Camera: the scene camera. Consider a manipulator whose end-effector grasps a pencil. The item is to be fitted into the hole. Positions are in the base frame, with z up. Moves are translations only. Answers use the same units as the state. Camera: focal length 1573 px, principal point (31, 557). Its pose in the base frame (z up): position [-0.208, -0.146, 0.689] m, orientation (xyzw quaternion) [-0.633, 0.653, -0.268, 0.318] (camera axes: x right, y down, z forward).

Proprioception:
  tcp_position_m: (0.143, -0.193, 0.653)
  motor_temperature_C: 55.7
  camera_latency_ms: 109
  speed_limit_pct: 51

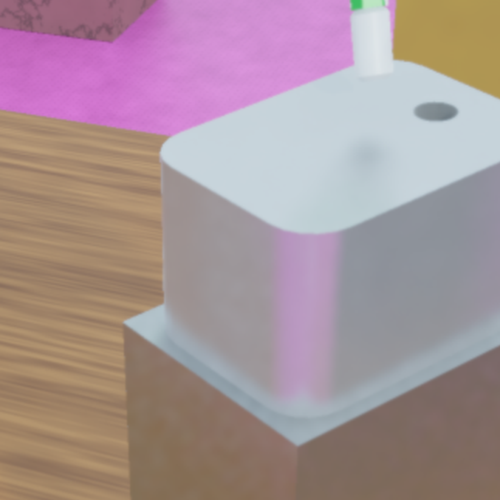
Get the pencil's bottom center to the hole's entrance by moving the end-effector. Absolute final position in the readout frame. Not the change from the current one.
(0.144, -0.206, 0.645)
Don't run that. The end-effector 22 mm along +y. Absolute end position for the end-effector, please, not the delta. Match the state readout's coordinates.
(0.143, -0.171, 0.653)
